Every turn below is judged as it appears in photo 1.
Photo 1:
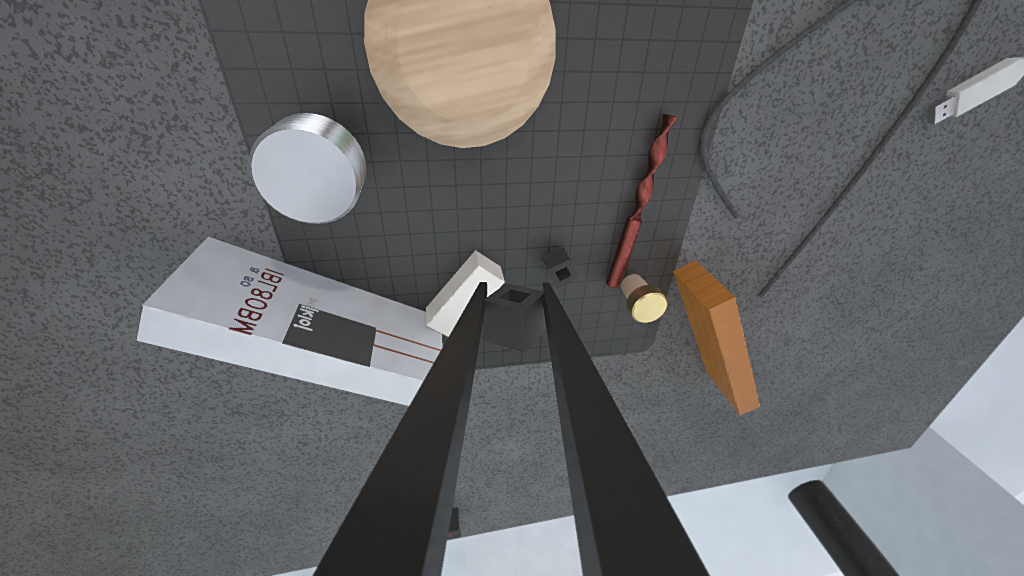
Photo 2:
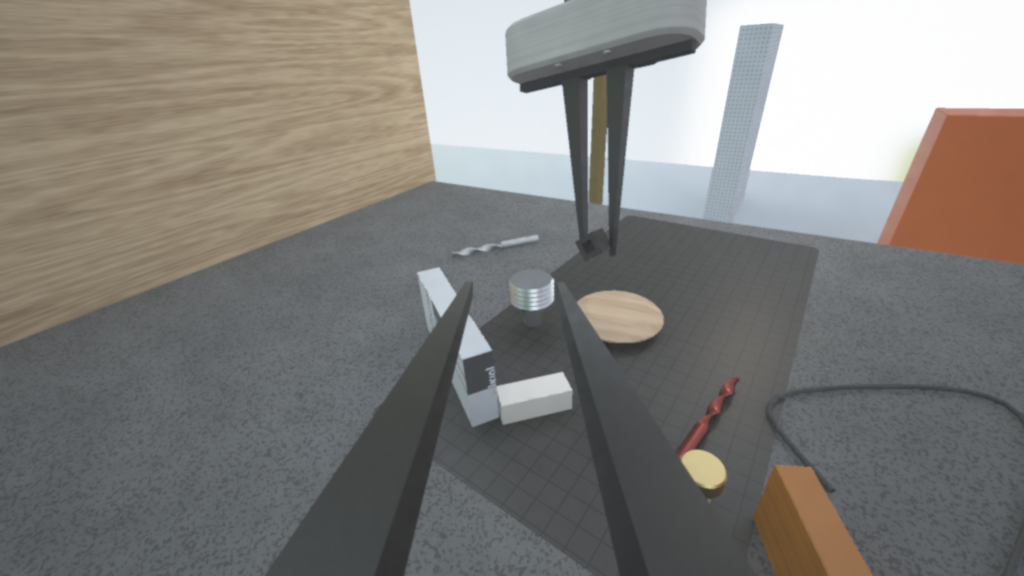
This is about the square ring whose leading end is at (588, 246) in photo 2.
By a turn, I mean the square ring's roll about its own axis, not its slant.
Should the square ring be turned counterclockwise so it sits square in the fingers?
Yes
